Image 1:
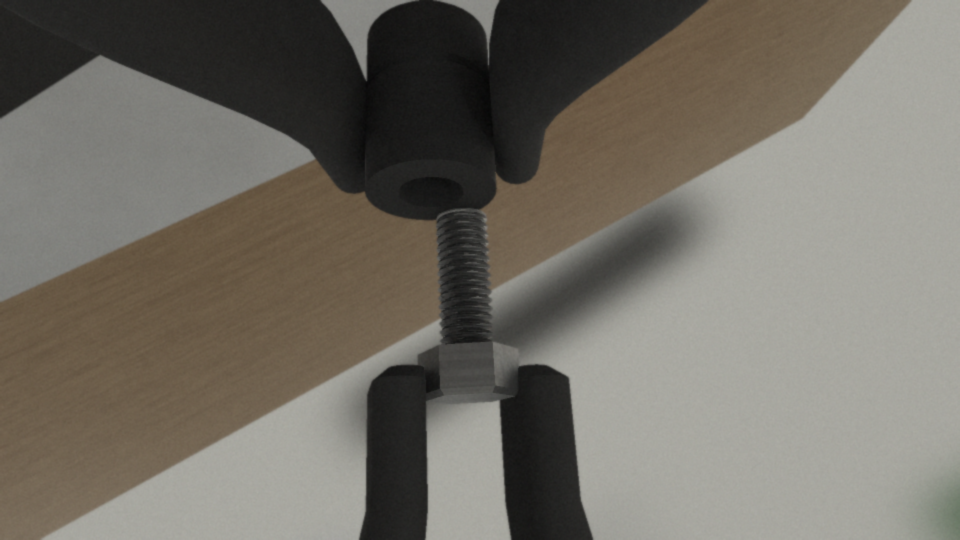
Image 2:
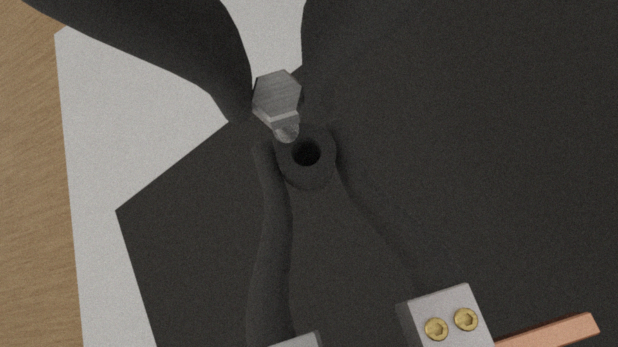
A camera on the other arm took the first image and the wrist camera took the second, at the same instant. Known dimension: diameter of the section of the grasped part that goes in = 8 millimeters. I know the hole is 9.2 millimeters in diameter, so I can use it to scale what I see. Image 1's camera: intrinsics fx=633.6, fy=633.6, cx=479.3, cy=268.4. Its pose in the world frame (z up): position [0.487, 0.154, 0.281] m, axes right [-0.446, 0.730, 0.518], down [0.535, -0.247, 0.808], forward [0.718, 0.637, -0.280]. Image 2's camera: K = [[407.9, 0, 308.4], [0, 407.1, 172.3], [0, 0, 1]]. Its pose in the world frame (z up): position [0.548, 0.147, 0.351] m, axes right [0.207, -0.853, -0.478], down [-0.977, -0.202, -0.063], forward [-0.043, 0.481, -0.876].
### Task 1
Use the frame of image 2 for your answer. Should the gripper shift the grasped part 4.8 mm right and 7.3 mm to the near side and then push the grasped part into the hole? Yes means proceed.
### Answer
No. Tilt the grasped part's rear end 2.2° to the near side, pivoting on its leading end. Then make that move, and push it straight in.
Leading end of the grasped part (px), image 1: (461, 216)
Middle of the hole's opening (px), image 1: (431, 192)
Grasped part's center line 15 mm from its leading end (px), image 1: (465, 312)
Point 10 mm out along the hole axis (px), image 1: (432, 258)
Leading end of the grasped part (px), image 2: (286, 131)
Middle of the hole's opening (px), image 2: (306, 151)
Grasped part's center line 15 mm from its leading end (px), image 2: (281, 113)
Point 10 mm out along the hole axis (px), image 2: (305, 142)
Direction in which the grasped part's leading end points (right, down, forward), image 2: [0.03, 0.23, 0.97]
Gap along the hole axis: 0.3 mm
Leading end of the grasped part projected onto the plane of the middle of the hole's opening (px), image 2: (286, 131)
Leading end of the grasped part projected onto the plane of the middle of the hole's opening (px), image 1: (461, 215)
